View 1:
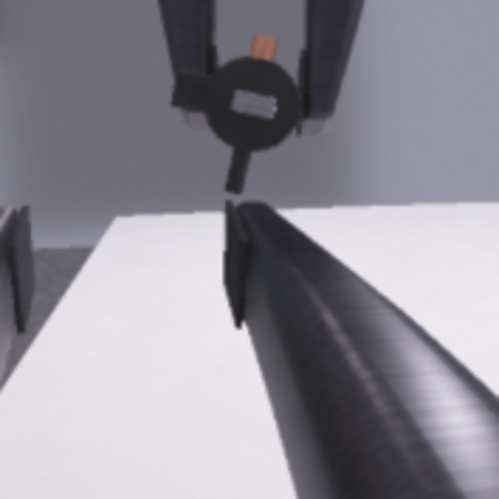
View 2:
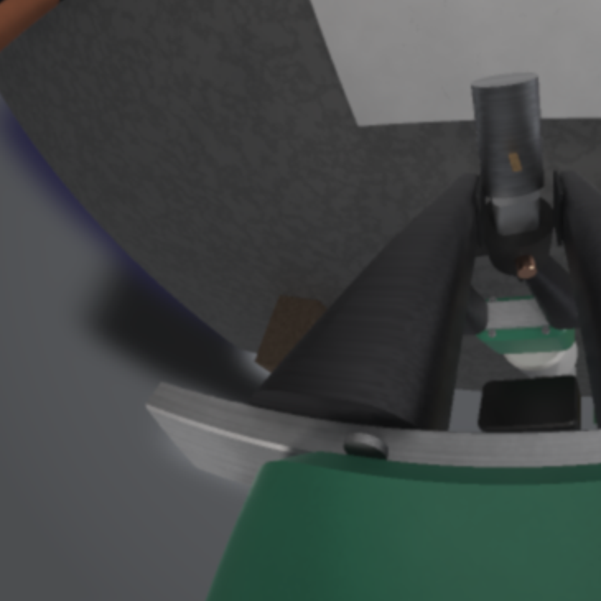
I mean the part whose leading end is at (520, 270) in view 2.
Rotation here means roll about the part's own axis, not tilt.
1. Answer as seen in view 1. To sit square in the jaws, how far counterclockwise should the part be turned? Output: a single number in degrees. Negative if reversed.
10
